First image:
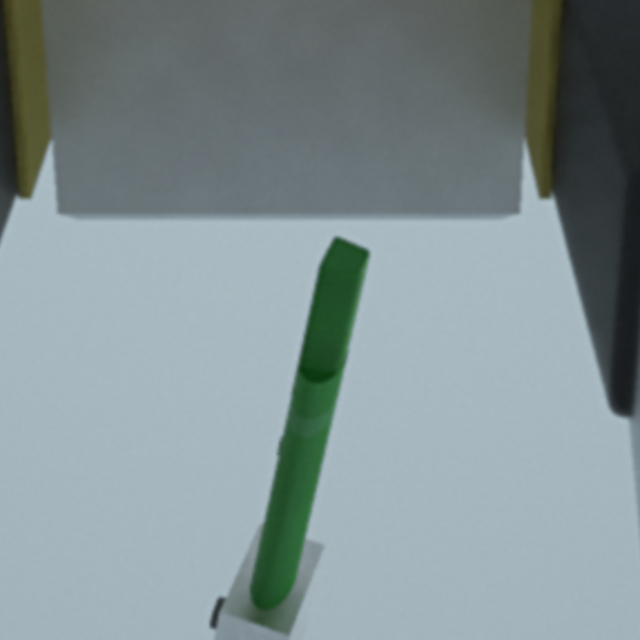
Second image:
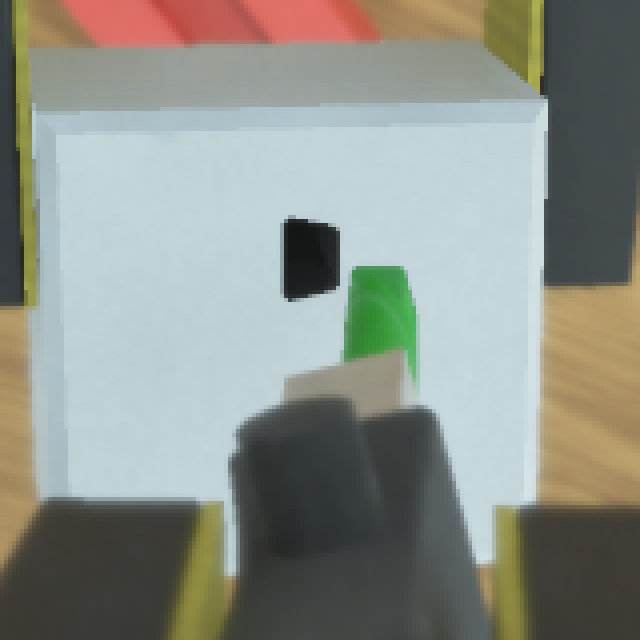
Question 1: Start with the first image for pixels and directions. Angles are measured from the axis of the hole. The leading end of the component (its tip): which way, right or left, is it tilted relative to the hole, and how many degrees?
Right, 10.6°

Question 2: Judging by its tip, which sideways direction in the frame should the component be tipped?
Left

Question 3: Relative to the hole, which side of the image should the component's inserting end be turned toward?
Left

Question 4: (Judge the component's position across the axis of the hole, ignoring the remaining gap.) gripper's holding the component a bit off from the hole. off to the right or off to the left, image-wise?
to the right

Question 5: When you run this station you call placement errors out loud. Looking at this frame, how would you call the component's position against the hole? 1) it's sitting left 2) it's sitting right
2
